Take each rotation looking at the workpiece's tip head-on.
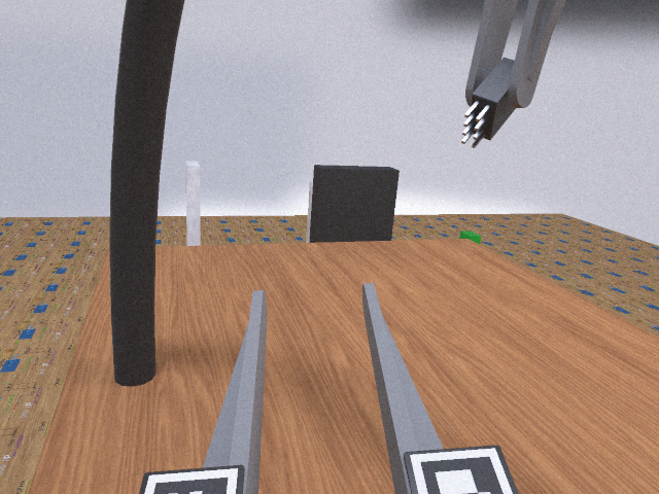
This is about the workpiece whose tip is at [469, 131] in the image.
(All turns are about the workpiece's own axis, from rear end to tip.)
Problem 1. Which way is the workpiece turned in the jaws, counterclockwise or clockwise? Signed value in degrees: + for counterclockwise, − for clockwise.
-24
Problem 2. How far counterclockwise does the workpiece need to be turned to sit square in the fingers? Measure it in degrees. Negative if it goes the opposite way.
+24
